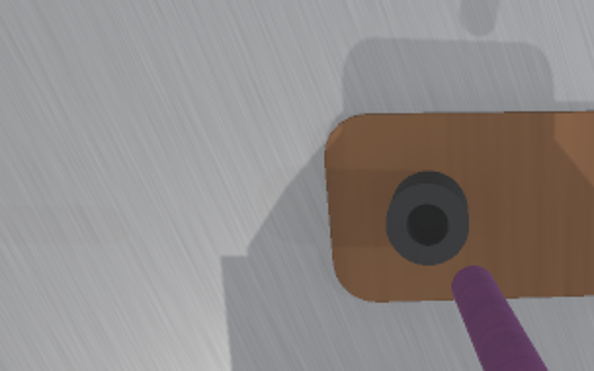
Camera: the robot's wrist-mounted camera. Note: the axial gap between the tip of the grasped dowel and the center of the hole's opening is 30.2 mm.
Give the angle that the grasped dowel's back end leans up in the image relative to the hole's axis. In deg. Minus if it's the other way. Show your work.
Tip at [473, 286]
30 mm back along its center line: [501, 344]
If it were straight, that would be at [477, 346]
The difference has a component of 0.3 px up in the image
At about 6.9 px/mm, that's 0.3 / 6.9 = 0.0 mm
Its back end leans asin(0.0 / 30) = 0° that way
Answer: 0
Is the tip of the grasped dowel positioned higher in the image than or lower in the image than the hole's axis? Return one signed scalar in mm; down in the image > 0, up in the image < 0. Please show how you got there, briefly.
Tip at [473, 286], hole at [427, 225]
Gap along the axis ≈ 30.2 mm
Pushed straight in, it lands at [469, 246]
Its miss has a component of 22.0 px down in the image
Scale that way ≈ 4.94 px/mm
Offset = 22.0 / 4.94 = 4.5 mm
Answer: 4.5
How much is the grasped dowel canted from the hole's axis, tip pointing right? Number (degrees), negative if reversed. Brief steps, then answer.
Tip at [473, 286]
30 mm back along its center line: [501, 344]
If it were straight, that would be at [477, 346]
The difference has a component of 24.1 px right
At about 7.33 px/mm, that's 24.1 / 7.33 = 3.3 mm
Its back end leans asin(3.3 / 30) = 6° that way, so its tip points left
Answer: -6
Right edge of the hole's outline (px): [448, 224]
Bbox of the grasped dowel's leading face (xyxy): [451, 265, 494, 307]
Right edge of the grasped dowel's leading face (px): [494, 285]
